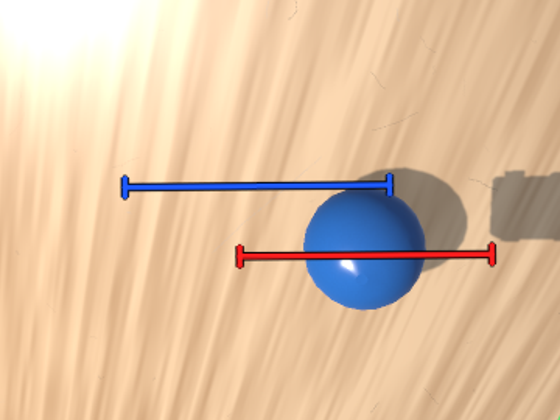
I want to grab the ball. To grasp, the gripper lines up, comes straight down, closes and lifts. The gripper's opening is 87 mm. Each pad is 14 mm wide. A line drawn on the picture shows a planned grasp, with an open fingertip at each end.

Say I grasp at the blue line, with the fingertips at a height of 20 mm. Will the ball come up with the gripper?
No.
